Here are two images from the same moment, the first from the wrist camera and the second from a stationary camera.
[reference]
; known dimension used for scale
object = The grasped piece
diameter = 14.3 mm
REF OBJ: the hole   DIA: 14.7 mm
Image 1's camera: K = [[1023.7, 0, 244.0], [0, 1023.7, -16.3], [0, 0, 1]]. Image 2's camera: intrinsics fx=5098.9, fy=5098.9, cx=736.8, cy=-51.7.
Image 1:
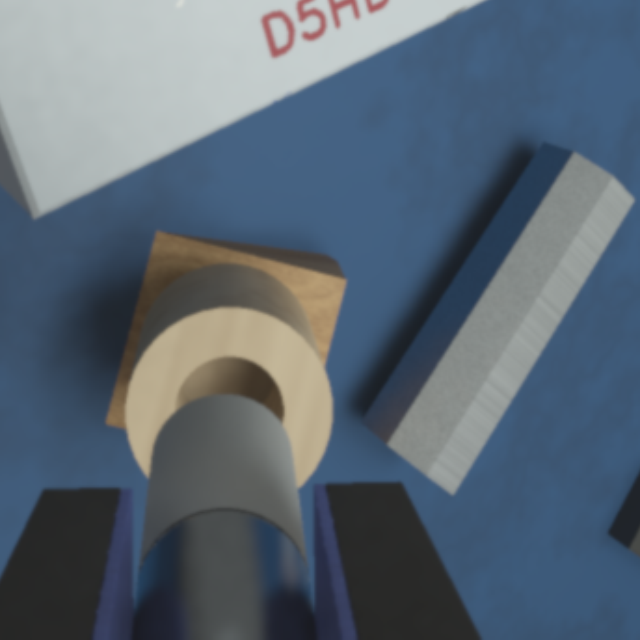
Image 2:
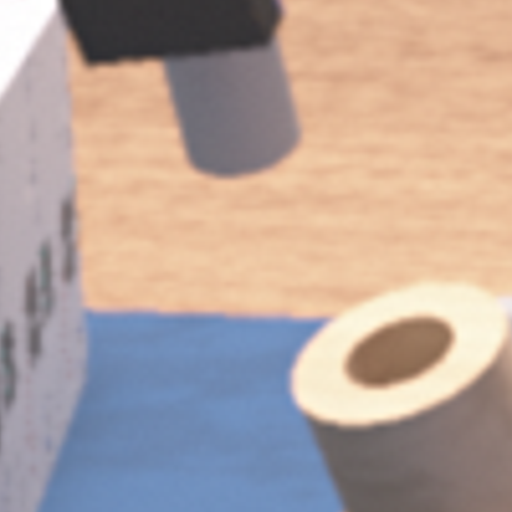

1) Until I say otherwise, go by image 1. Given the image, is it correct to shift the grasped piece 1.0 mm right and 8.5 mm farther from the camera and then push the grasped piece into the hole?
Not yet. Tilt the grasped piece's tail end 8° closer to the camera, pivoting on its tip. Then make that move, and slide it straight in.
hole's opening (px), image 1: [229, 411]
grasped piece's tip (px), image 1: [222, 459]
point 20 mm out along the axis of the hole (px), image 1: [232, 481]
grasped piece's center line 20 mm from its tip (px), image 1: [223, 599]
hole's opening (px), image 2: [399, 351]
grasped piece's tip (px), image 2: [244, 146]
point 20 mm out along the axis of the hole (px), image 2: [347, 222]
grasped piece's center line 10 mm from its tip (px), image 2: [227, 78]
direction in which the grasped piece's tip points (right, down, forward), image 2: [0.16, 0.83, 0.53]
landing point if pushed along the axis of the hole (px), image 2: [333, 365]
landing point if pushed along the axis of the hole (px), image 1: [219, 347]
